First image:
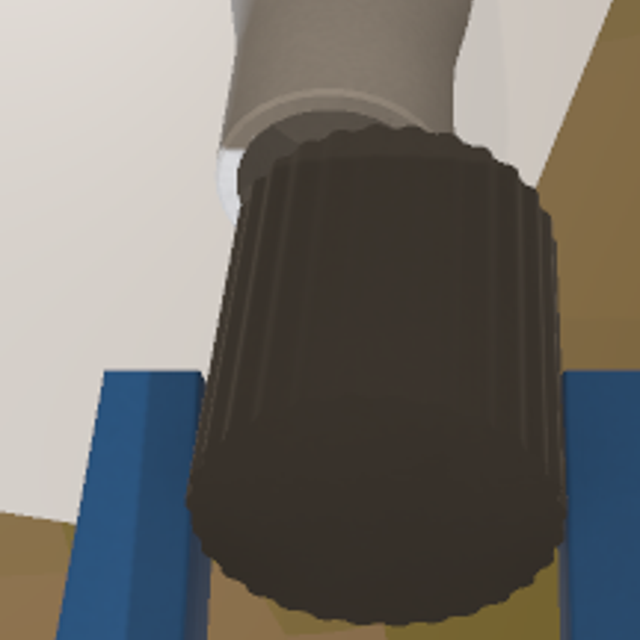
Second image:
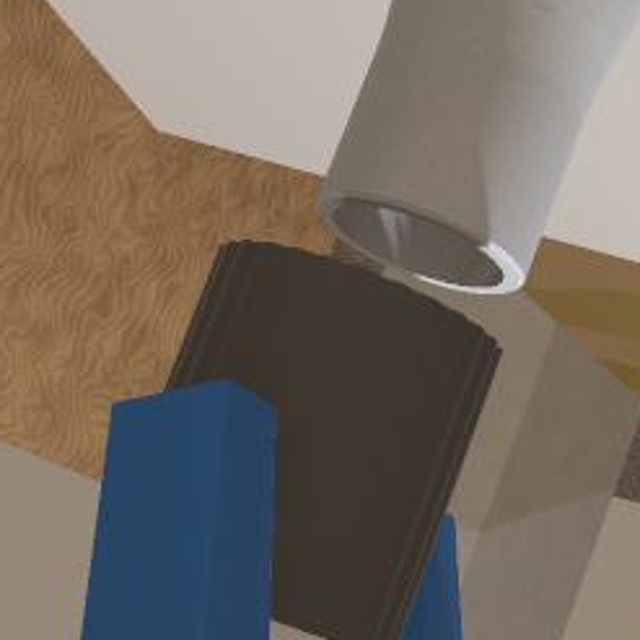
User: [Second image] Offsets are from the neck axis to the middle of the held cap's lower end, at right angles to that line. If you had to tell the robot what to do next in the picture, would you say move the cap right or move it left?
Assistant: I'd say move it right.

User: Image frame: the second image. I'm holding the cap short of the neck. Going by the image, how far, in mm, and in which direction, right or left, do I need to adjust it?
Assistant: 2.9 mm, right

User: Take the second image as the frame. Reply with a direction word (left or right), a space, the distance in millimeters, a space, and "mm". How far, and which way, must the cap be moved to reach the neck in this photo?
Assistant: right 2.9 mm

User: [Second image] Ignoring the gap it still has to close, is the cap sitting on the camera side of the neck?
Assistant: Yes
